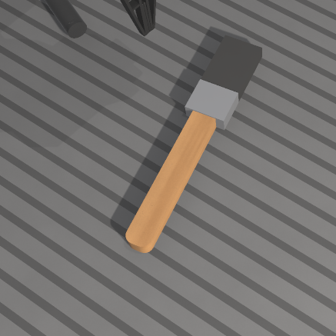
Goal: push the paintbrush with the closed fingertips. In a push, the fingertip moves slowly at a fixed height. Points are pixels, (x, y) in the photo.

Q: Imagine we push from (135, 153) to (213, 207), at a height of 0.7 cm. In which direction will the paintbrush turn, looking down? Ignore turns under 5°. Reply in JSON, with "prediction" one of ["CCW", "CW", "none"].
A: {"prediction": "CCW"}
